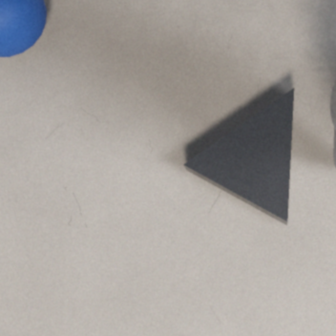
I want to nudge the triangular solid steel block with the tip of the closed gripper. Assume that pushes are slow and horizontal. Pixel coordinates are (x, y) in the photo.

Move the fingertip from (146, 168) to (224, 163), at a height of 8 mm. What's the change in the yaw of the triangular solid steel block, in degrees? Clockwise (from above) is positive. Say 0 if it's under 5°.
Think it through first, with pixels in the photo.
In the photo, it goes mostly right.
The center of mass is at (255, 160).
The push's line passes through the center of mass.
Pushing right, through the center of mass, slides it with almost no turn.
Answer: 0
